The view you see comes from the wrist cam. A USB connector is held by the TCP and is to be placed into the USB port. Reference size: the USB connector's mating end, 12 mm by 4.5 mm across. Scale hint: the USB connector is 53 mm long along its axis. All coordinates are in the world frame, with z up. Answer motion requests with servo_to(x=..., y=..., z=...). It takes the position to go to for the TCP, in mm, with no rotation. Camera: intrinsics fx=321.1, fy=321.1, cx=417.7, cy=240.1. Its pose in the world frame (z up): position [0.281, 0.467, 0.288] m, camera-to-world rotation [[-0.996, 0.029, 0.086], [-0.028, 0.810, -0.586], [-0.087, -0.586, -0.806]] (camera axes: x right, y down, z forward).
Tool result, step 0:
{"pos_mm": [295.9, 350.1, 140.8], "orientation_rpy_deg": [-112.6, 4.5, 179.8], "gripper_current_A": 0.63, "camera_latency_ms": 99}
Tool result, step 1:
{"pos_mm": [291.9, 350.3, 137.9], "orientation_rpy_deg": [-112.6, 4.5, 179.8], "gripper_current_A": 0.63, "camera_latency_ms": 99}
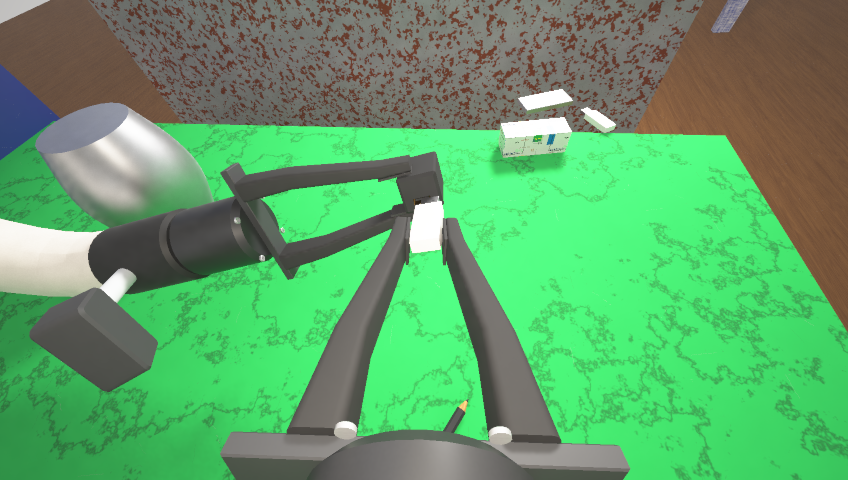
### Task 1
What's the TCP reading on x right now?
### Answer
291.9

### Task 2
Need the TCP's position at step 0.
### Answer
[295.9, 350.1, 140.8]

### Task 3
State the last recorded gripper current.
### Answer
0.63 A
